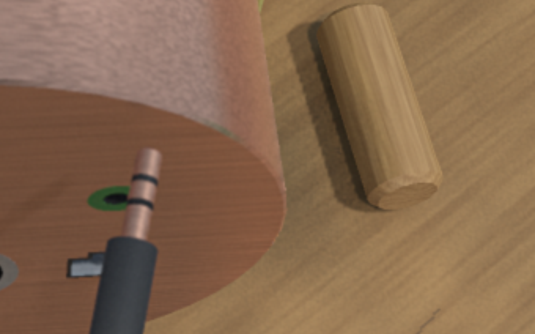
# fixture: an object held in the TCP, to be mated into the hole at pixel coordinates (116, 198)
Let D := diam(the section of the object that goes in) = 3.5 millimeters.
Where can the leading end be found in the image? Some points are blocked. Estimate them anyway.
(150, 151)

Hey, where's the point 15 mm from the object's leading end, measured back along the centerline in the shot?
(131, 254)

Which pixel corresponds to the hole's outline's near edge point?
(115, 192)

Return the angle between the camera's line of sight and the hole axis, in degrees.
65.2

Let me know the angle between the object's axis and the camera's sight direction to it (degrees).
63.5

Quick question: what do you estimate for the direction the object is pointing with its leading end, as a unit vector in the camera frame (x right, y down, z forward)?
[0.18, -0.91, 0.38]

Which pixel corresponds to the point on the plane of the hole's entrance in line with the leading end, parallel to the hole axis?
(147, 124)

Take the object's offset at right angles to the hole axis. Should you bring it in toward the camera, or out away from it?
Out away from it

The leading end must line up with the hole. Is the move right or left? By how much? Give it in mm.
5 mm left

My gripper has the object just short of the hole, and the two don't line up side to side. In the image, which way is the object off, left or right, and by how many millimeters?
Right, 5 mm

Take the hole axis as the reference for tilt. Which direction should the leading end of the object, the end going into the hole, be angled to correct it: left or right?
left

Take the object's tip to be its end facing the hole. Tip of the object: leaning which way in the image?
Right
